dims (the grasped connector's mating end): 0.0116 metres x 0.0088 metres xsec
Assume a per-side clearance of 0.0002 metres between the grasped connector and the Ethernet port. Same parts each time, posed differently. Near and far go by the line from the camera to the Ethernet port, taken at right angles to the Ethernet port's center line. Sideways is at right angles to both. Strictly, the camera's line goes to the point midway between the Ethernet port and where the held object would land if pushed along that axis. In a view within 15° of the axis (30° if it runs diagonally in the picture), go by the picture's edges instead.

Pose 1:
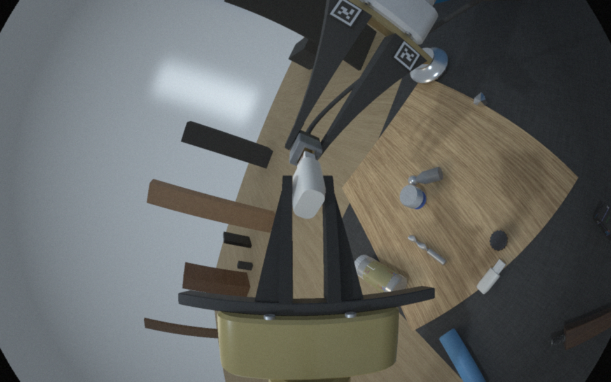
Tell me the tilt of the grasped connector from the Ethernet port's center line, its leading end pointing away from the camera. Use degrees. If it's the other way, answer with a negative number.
0
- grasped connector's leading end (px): (305, 160)

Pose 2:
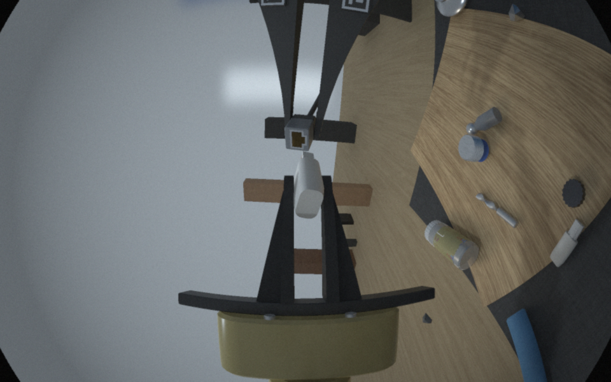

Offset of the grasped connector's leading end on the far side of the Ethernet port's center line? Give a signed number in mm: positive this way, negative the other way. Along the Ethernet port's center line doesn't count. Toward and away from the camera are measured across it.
1.2

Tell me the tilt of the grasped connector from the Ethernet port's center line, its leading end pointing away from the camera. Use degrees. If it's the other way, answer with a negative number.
14
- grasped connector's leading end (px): (305, 160)

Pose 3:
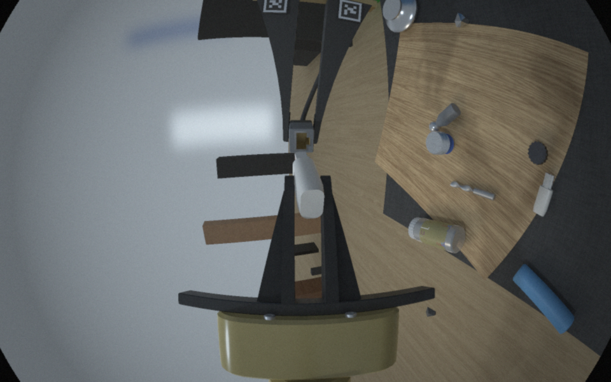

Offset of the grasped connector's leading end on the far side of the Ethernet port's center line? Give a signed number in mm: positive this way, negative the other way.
6.7

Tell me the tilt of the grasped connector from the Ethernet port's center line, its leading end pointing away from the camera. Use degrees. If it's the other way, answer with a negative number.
-1
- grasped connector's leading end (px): (300, 160)

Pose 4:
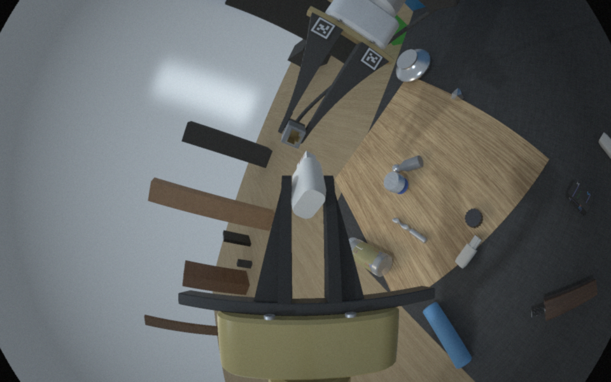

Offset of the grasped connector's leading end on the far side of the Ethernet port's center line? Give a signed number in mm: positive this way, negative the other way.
-3.4

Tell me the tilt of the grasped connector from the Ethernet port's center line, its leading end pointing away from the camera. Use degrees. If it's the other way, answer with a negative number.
0
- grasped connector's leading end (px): (306, 160)

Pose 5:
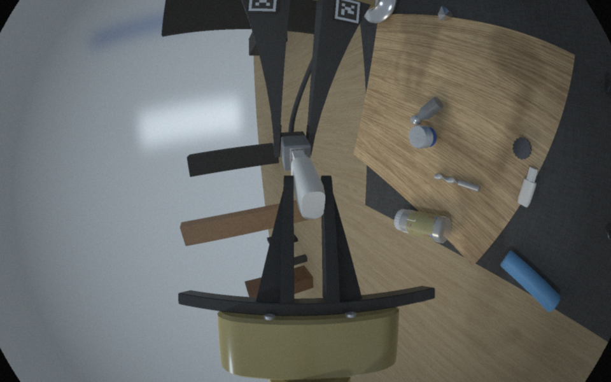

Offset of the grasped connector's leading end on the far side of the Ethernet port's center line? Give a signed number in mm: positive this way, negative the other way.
0.0

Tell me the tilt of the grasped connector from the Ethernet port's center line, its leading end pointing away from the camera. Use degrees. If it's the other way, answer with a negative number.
0
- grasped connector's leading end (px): (297, 158)
